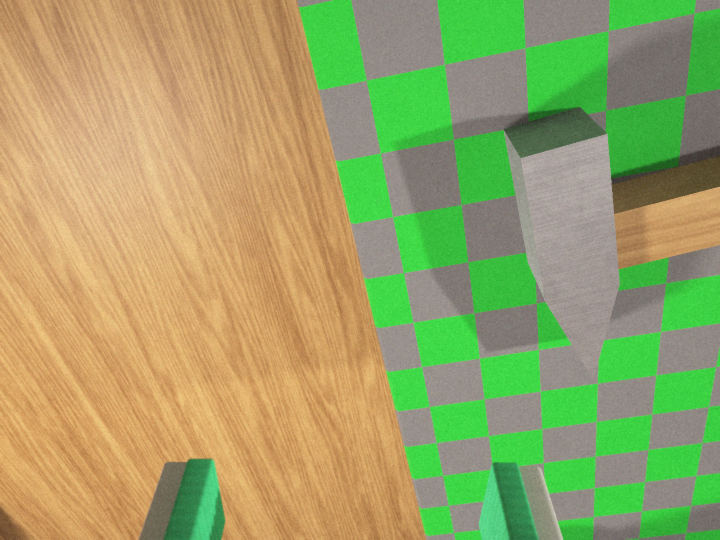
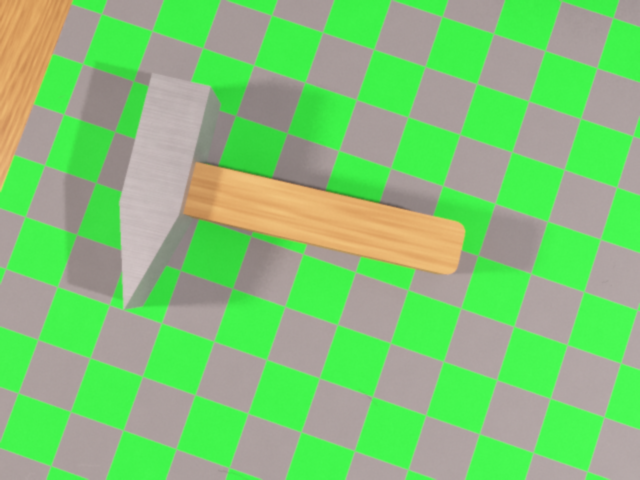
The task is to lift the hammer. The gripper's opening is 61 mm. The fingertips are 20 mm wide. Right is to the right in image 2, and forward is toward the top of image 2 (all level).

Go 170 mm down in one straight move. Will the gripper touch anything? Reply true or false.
true
